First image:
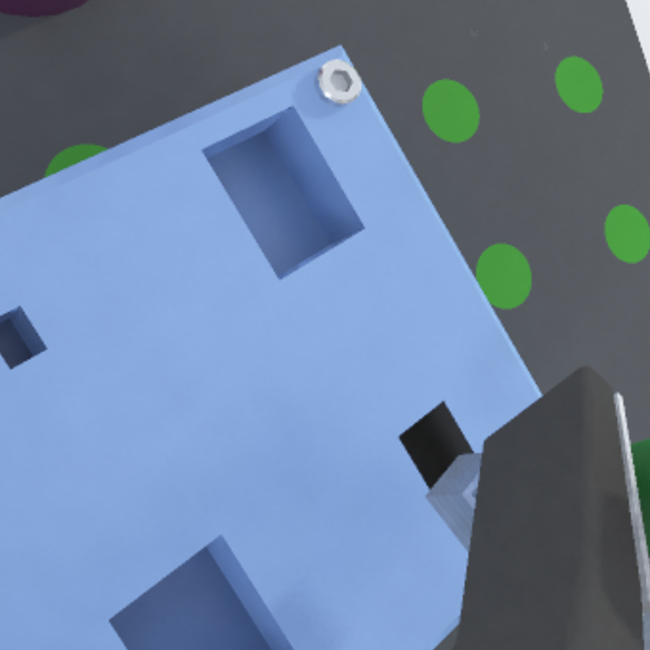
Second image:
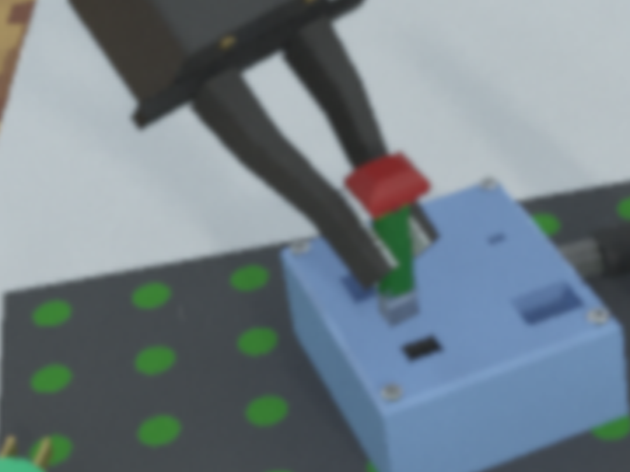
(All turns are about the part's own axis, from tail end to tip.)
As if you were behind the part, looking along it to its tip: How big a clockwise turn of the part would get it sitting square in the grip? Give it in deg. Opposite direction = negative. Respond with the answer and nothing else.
-12

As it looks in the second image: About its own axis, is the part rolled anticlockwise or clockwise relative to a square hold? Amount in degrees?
clockwise, 12°

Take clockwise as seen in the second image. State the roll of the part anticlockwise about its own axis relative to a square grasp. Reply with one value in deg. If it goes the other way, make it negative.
-12

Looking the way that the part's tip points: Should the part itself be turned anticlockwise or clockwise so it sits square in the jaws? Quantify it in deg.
anticlockwise, 12°
